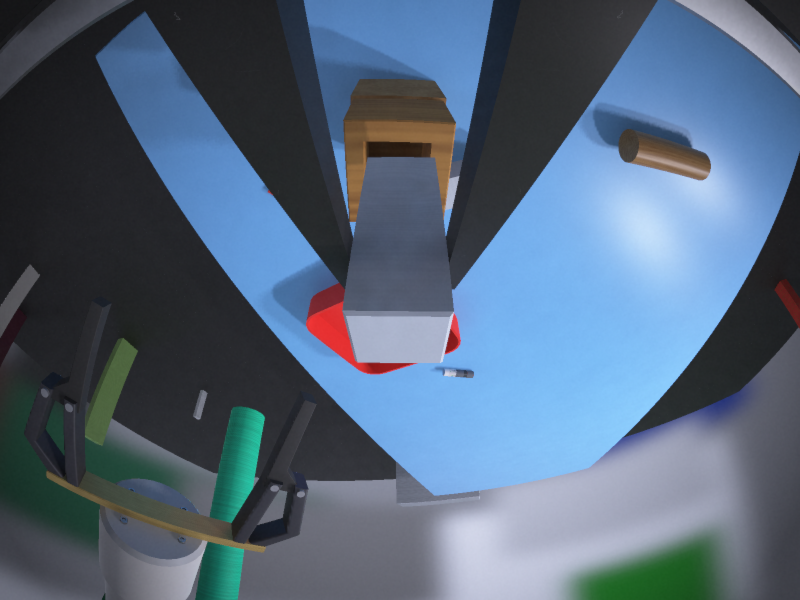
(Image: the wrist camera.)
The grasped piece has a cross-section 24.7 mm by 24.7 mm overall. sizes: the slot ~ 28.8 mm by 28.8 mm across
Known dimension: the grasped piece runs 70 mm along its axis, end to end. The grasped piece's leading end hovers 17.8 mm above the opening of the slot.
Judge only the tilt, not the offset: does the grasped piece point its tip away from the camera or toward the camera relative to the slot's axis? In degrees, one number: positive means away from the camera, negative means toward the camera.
-5.4

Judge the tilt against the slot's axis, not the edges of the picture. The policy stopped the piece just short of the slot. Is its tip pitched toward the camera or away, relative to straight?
Its tip is pitched toward the camera.

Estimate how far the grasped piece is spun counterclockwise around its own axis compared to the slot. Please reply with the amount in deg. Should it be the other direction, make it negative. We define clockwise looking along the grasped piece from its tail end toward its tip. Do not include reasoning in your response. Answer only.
+2.3

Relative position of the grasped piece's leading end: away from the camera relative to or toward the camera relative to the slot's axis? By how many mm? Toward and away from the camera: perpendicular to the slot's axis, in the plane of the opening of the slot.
3.3 mm toward

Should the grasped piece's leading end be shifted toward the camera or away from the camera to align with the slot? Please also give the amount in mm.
3.3 mm away

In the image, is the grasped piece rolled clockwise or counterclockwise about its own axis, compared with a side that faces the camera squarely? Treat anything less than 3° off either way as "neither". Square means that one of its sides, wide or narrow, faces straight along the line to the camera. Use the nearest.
neither
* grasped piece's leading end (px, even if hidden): [401, 183]
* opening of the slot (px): [396, 171]
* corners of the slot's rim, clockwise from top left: [362, 141], [431, 143], [426, 200], [364, 199]
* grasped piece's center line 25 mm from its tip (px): [400, 223]
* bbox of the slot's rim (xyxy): [362, 141, 431, 200]
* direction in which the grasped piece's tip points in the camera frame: [0.01, -0.80, 0.60]
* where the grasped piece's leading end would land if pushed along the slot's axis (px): [400, 165]
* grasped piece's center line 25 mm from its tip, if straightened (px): [403, 218]
